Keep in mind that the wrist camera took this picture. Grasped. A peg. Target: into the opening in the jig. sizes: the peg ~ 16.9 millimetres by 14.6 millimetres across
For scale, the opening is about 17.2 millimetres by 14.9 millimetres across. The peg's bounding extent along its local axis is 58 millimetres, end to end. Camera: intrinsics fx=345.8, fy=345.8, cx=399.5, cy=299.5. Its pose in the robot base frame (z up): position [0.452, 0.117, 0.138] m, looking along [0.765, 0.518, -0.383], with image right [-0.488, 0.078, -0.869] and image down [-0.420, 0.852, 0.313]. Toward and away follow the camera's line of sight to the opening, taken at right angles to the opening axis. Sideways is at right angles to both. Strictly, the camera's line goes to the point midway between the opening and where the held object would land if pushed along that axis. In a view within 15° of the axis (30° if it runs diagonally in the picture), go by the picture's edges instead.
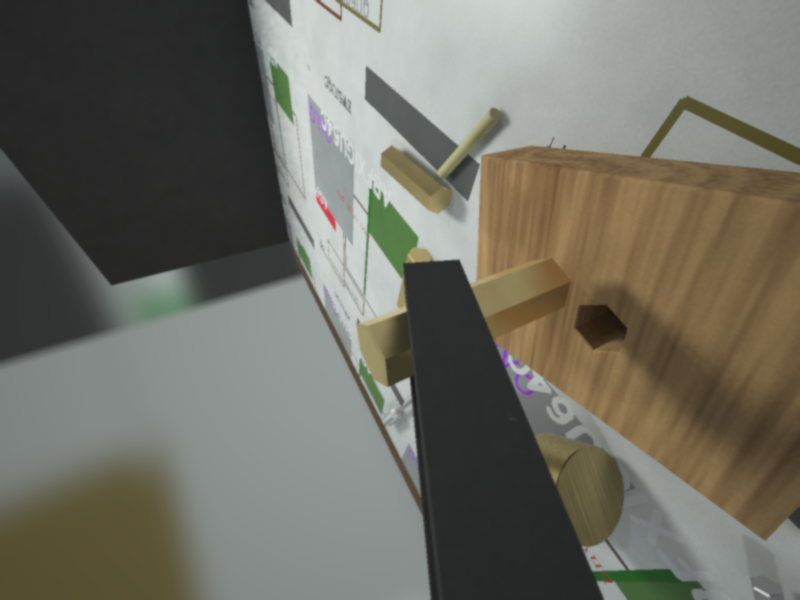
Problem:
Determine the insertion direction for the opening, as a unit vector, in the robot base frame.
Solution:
[0.00, 0.00, -1.00]
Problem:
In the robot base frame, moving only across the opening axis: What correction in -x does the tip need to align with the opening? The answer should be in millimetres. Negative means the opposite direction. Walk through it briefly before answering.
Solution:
Move down in the image ≈ 18.4 mm, along [-0.75, 0.67, 0.00]
Move away from the camera ≈ 3.0 mm, along [0.67, 0.75, 0.00]
x: 18.4 × -0.75 + 3.0 × 0.67 = -11.8 mm
=> 11.8
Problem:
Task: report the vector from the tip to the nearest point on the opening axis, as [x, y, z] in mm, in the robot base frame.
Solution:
[-11.7, 14.6, 0.0]
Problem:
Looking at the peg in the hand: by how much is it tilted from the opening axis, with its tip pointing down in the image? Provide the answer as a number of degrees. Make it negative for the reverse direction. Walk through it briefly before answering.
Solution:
Tip at (548, 282)
50 mm back along its center line: (401, 342)
If it were straight, that would be at (401, 343)
The difference has a component of 1.5 px up in the image
At about 4.15 px/mm, that's 1.5 / 4.15 = 0.4 mm
Its rear end leans asin(0.4 / 50) = 0° that way
=> 0
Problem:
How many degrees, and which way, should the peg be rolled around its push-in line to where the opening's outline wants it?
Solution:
2° counterclockwise.
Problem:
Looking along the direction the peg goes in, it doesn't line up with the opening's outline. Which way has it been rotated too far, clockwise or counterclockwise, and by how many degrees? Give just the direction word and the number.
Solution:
clockwise 2
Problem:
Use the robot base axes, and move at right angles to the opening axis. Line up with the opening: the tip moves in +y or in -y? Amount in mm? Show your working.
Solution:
Move down in the image ≈ 18.4 mm, along [-0.75, 0.67, 0.00]
Move away from the camera ≈ 3.0 mm, along [0.67, 0.75, 0.00]
y: 18.4 × 0.67 + 3.0 × 0.75 = 14.6 mm
=> +y, 14.6 mm
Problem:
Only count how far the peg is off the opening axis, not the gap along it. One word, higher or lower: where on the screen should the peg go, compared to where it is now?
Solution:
lower
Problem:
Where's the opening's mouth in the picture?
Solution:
(598, 328)
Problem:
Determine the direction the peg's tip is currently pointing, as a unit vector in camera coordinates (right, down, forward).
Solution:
[0.87, -0.31, 0.38]
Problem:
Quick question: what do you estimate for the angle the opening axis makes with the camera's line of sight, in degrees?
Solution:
42°
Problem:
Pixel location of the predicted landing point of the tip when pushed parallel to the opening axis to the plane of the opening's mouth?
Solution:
(574, 272)
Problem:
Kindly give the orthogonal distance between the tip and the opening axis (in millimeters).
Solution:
18.7 mm
